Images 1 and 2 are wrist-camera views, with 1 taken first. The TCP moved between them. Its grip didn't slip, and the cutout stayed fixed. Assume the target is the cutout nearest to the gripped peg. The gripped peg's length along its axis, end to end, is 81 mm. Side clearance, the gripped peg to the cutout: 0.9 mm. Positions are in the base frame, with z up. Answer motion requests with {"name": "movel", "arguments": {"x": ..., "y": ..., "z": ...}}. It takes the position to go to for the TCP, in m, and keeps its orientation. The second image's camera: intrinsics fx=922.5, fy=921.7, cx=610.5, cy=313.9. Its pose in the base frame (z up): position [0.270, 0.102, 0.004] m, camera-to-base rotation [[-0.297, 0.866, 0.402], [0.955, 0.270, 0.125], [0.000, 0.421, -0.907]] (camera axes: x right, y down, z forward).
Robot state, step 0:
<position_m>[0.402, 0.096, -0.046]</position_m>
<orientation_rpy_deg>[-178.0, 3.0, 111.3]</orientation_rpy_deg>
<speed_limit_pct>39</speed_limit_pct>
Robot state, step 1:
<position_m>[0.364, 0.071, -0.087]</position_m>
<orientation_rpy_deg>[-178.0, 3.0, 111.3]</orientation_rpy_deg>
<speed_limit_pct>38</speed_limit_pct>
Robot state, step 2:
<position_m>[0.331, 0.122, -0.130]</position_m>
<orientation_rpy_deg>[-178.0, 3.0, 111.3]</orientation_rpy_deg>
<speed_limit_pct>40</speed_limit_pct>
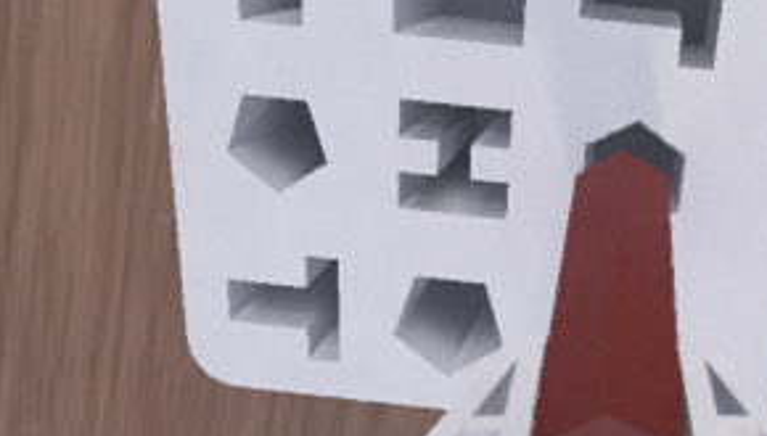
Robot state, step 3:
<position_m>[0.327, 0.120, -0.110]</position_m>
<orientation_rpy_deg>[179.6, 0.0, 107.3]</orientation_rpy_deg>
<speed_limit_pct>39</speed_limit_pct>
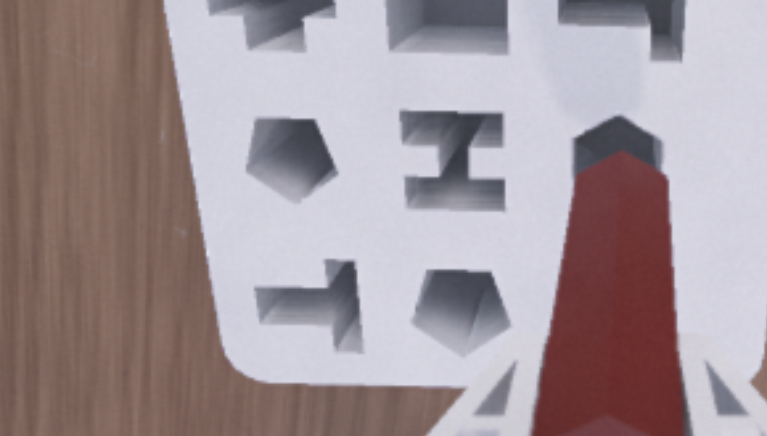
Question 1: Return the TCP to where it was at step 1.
{"name": "movel", "arguments": {"x": 0.364, "y": 0.071, "z": -0.087}}
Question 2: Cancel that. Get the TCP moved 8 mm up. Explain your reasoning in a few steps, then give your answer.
Now at [0.327, 0.120, -0.110]
Move by [0.000, 0.000, 0.008]
x: 0.327 + 0.000 = 0.327
y: 0.120 + 0.000 = 0.120
z: -0.110 + 0.008 = -0.102
Answer: {"name": "movel", "arguments": {"x": 0.327, "y": 0.120, "z": -0.102}}
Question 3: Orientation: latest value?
[179.6, 0.0, 107.3]
